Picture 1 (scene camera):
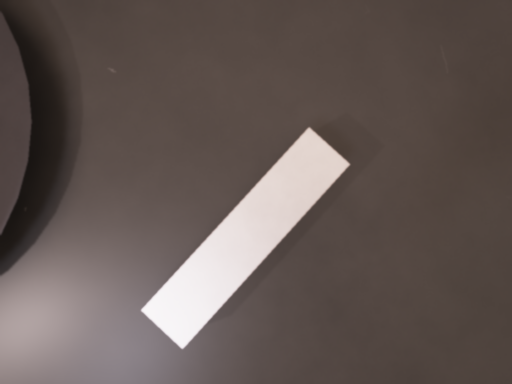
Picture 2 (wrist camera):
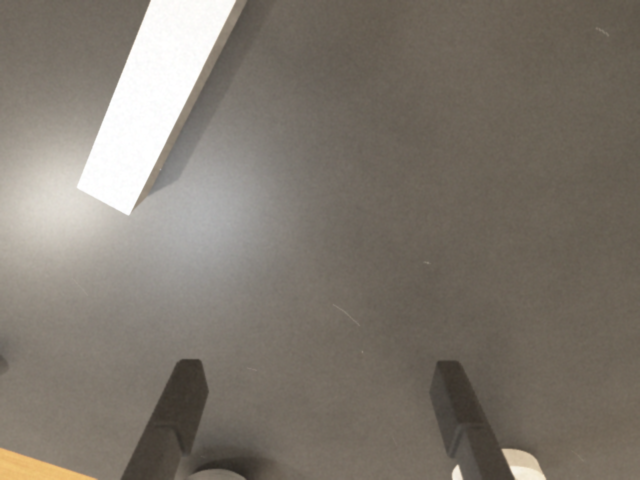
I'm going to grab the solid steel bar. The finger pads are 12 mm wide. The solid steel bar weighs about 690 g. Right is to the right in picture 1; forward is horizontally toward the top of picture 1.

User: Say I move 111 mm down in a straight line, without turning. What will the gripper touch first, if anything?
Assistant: Nothing
